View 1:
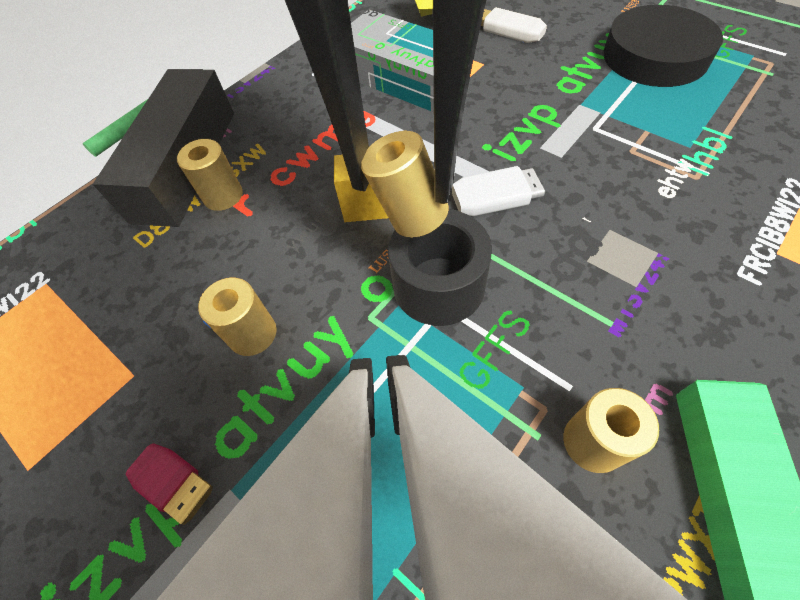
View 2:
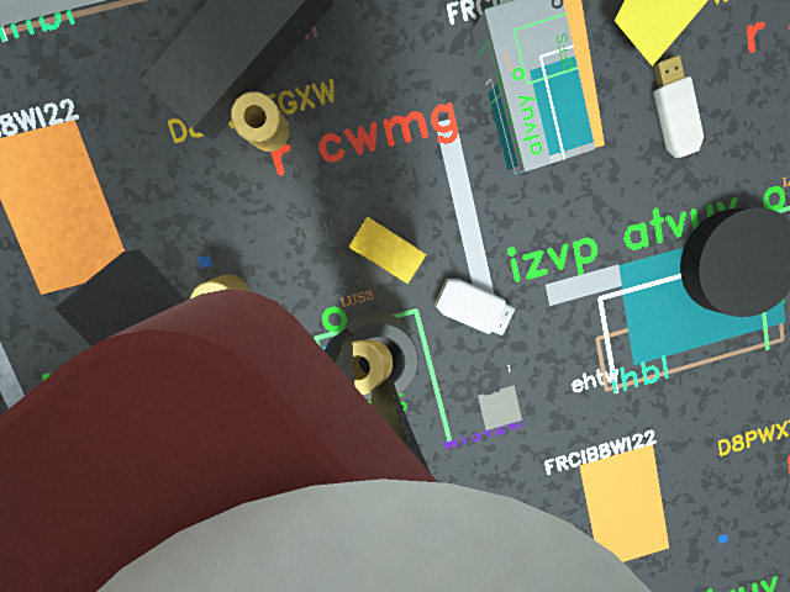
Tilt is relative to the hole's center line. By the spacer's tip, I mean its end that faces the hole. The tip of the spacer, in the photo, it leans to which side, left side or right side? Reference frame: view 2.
right
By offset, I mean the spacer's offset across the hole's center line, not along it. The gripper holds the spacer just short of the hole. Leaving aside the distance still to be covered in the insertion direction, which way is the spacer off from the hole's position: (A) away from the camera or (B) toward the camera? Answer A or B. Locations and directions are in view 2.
B
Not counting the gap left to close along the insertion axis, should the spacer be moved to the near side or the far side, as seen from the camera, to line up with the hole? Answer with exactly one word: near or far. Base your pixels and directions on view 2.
far
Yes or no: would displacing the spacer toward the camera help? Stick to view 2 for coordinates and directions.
No
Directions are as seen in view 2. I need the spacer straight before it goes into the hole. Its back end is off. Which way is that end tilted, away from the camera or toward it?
Toward the camera.
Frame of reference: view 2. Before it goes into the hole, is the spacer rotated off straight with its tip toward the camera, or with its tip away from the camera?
It's rotated with its tip away from the camera.
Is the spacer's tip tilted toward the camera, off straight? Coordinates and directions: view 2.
No.
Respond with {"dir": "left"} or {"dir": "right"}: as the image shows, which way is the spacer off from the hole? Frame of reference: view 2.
{"dir": "left"}
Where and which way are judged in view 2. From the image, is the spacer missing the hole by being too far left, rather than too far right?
Yes
